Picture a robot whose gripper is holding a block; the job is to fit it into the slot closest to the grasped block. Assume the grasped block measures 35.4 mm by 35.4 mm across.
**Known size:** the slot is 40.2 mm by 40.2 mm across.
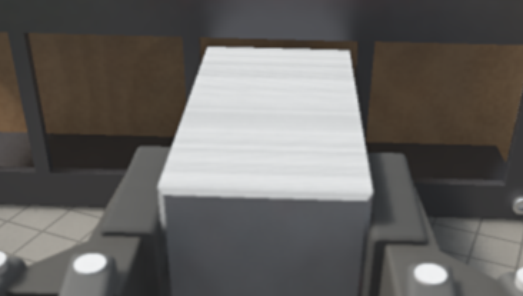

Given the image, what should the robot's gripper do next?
It's lined up and straight, so slide it straight in.
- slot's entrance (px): [277, 113]
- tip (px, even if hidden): [277, 112]
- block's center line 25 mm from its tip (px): [273, 156]
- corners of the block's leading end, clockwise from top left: [212, 49], [344, 52], [336, 170], [216, 166]
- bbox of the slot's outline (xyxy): [198, 37, 358, 181]
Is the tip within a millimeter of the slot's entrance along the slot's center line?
yes
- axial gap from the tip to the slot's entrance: 0.2 mm
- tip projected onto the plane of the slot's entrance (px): [277, 112]
